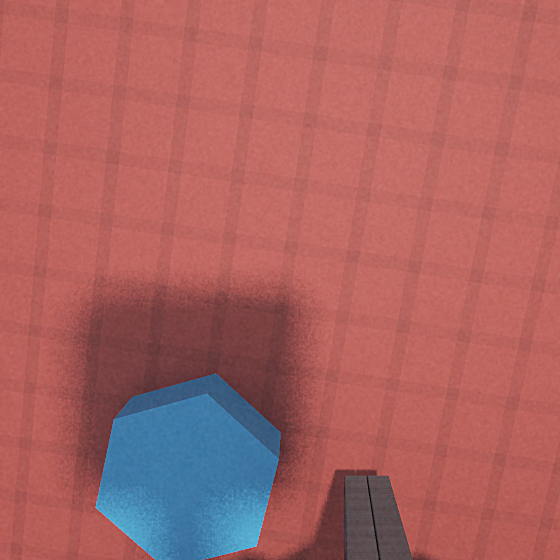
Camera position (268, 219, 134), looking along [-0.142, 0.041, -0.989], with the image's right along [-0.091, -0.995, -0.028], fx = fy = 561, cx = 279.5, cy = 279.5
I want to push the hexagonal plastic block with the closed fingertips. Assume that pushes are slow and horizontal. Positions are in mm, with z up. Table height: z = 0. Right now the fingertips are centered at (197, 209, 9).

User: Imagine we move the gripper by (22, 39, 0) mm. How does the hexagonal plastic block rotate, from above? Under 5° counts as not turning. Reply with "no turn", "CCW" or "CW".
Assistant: CCW

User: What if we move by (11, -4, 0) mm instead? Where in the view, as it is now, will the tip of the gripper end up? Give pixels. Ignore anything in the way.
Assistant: (381, 447)

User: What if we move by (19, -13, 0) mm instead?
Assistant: (417, 413)
